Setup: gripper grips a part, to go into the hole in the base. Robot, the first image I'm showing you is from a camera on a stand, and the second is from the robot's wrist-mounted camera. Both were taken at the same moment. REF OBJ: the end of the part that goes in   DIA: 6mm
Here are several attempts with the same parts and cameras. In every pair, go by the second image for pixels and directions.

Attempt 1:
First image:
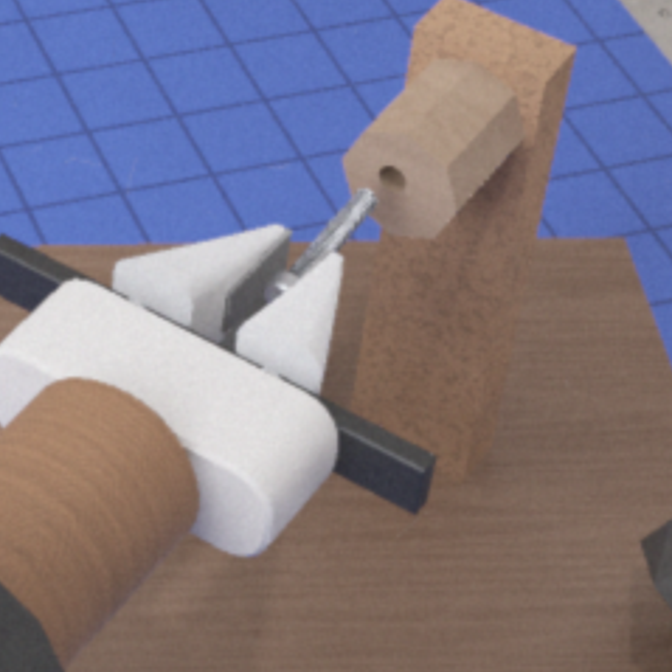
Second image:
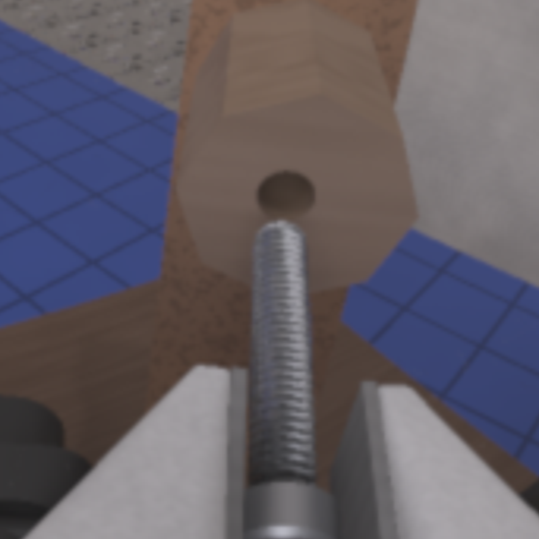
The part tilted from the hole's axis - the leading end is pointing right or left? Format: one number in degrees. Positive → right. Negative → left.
0
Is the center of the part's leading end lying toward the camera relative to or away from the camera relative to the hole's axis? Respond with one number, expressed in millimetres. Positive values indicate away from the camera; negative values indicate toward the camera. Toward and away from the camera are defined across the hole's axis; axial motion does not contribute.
-0.9
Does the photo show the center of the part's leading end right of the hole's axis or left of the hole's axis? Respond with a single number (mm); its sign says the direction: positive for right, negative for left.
-0.9

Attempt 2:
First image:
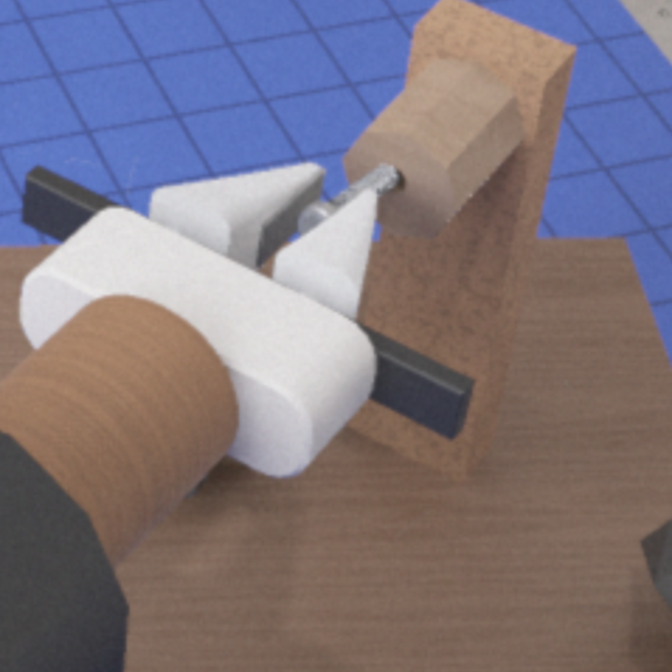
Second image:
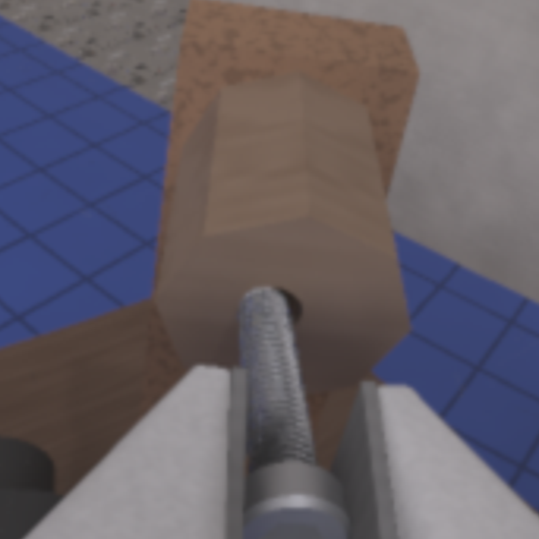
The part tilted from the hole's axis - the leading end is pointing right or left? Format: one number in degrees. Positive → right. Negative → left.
-4
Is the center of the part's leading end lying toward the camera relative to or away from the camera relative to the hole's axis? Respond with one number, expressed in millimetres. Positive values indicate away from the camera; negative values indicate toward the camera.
-1.1
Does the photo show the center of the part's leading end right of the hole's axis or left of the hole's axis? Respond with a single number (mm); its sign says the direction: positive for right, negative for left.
-0.9
